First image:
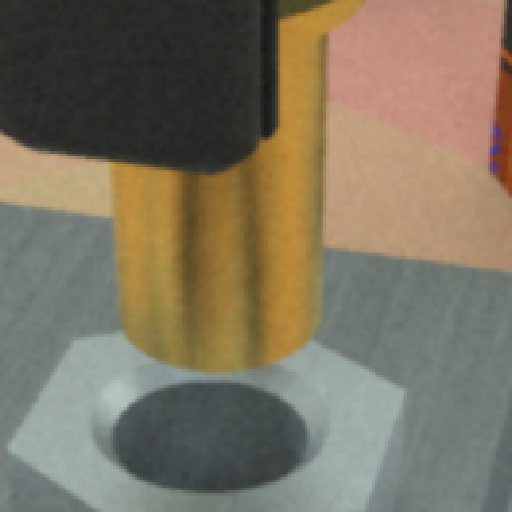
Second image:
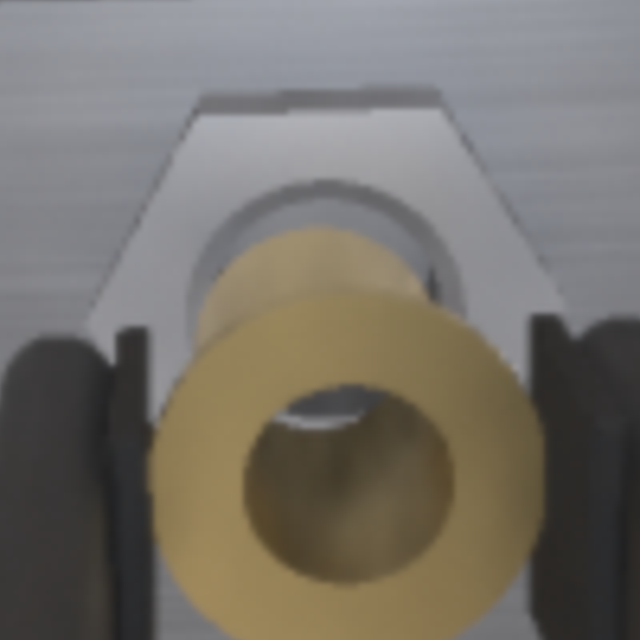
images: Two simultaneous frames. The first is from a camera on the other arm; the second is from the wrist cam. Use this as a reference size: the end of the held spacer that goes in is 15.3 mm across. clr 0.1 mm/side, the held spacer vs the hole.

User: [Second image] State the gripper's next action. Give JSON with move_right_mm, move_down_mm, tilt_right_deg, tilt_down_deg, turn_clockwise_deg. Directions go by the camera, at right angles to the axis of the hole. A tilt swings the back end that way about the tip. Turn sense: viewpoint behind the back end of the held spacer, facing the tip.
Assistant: {"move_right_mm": 0.6, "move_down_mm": 0.6, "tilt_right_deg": -3, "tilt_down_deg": 0, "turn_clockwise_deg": 0}
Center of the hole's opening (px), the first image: (209, 419)
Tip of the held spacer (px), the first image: (219, 311)
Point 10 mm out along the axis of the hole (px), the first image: (210, 311)
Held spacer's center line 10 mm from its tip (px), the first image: (217, 198)
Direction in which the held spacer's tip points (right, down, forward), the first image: [0.04, 0.79, 0.62]
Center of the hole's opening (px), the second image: (325, 317)
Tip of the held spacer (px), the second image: (317, 345)
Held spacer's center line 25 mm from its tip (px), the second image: (344, 464)
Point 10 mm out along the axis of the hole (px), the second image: (326, 355)
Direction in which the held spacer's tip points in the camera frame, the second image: [-0.02, -0.01, 1.00]
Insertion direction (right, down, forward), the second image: [0.04, -0.01, 1.00]
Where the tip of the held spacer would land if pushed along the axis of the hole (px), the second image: (317, 308)
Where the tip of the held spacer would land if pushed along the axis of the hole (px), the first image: (219, 416)
